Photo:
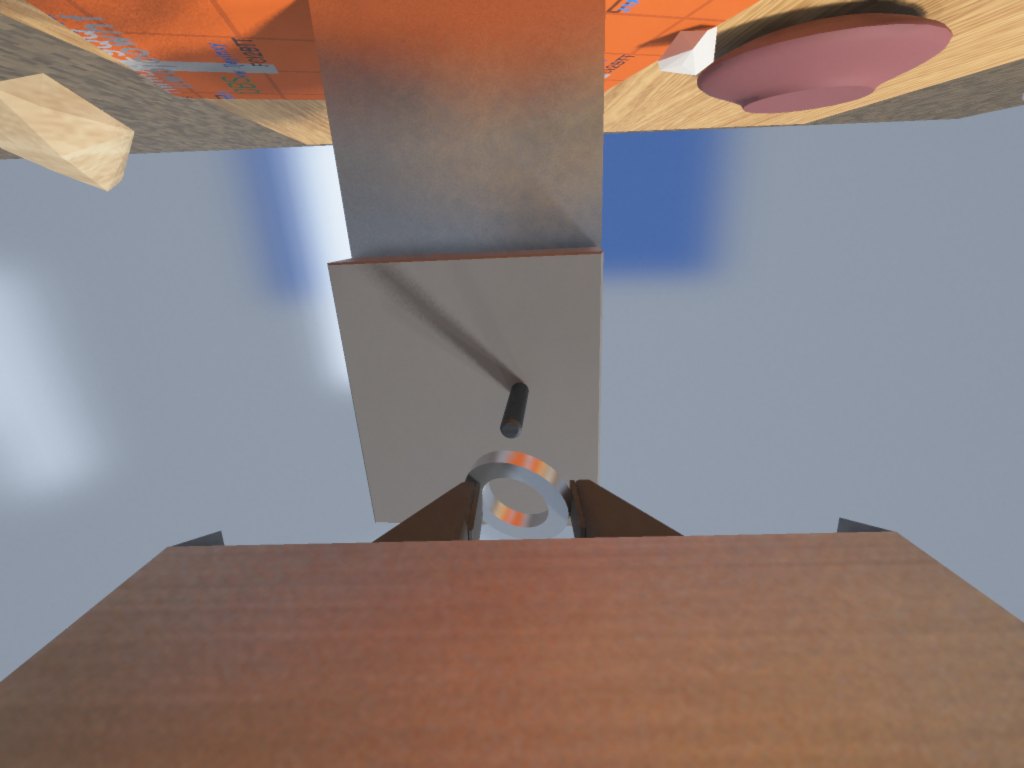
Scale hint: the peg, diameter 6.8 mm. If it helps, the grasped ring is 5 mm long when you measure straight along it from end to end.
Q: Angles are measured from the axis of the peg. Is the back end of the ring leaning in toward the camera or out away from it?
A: away
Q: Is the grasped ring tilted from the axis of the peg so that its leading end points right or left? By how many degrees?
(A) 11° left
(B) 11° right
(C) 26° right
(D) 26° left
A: B
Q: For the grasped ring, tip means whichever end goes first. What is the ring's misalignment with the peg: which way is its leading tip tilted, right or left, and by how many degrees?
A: Right, 11 degrees
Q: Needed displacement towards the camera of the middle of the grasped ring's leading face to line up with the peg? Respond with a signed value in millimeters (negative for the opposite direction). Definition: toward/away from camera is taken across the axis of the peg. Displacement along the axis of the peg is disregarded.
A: +5.4
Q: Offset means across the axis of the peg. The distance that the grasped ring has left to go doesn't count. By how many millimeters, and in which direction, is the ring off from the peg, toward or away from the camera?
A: 5.4 mm away from the camera
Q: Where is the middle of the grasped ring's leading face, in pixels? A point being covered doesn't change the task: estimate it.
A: [520, 490]
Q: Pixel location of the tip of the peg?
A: [510, 429]
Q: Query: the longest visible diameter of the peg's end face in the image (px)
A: 16 px
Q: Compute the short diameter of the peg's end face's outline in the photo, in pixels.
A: 14 px
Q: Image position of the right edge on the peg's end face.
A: [518, 431]
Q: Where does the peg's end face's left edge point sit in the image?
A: [502, 428]
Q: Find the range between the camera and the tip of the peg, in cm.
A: 14.2 cm
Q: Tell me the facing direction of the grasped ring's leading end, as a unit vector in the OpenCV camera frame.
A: [0.32, -0.56, 0.76]
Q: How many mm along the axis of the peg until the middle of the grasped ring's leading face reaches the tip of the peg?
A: 23.4 mm
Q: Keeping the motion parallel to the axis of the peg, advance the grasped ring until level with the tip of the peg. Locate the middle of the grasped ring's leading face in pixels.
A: [526, 448]
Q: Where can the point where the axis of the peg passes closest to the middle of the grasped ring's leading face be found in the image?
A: [501, 468]
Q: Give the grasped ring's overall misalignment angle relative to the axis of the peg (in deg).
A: 21°
